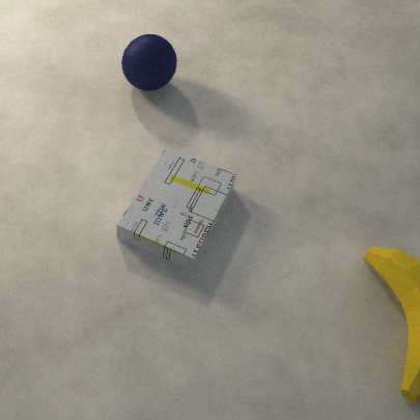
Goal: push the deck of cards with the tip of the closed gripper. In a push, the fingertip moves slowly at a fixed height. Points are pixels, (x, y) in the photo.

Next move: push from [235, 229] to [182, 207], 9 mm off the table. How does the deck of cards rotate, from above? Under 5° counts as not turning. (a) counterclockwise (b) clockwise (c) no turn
c
